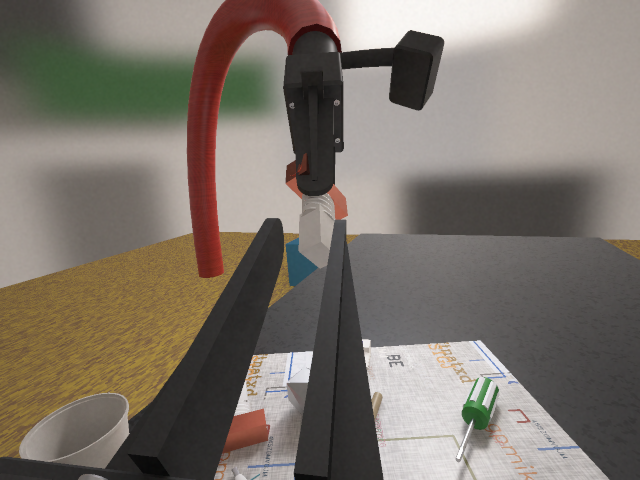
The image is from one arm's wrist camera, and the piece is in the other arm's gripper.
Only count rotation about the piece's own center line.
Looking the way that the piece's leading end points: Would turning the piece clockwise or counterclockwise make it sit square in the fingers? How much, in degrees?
32° counterclockwise
